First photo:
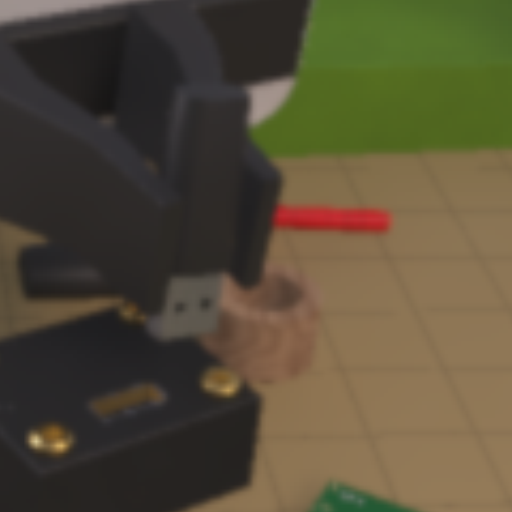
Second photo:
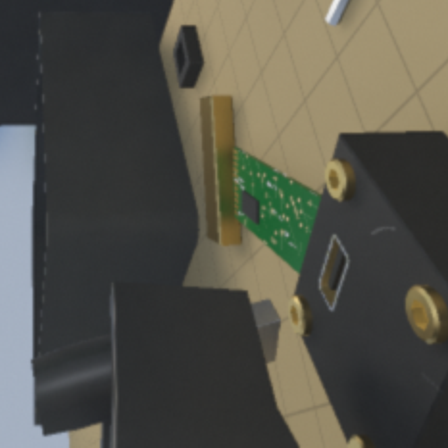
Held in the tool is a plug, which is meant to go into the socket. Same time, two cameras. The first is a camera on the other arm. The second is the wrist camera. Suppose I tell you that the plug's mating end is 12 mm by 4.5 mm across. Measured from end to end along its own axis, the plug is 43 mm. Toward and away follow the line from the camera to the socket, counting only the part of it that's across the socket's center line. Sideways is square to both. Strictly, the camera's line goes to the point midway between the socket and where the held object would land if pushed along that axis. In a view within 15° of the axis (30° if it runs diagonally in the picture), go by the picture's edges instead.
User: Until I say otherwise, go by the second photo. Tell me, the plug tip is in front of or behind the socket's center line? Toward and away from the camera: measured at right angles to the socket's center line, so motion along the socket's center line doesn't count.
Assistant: behind
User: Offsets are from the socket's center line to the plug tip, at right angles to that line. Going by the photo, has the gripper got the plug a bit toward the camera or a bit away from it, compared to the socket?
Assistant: A bit away from the camera, 8.1 mm.
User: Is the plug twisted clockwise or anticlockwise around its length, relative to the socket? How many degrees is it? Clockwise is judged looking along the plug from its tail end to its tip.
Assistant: 2 deg clockwise
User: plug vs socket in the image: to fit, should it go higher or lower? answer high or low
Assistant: high
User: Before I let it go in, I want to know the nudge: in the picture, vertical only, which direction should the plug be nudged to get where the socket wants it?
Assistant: Up
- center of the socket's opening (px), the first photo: [127, 401]
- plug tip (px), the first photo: [181, 331]
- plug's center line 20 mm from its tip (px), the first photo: [195, 222]
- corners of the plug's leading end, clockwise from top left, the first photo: [145, 330], [202, 322], [217, 332], [159, 341]
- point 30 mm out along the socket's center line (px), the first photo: [142, 250]
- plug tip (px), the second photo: [273, 329]
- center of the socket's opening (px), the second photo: [333, 272]
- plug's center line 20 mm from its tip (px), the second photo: [167, 360]
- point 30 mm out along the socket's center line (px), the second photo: [167, 282]
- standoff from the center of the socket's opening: 9.7 mm
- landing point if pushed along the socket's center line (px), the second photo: [323, 326]
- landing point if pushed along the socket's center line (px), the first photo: [176, 377]
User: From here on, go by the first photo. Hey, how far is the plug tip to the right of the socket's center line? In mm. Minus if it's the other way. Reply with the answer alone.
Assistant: 7.9
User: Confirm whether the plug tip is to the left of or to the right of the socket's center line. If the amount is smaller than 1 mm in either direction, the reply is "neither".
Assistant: right
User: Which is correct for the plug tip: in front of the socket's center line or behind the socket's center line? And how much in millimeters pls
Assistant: 8.5 mm behind
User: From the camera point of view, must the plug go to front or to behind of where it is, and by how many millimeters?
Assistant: To front, 8.5 mm
